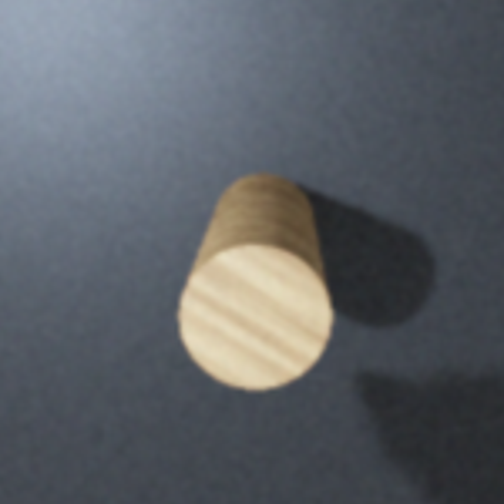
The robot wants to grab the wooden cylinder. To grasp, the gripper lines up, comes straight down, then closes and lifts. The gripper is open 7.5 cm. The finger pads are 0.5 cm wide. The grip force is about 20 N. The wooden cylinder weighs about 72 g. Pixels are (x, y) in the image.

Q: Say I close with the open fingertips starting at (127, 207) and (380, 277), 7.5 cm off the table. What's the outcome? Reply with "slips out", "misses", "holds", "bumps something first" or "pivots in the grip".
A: holds
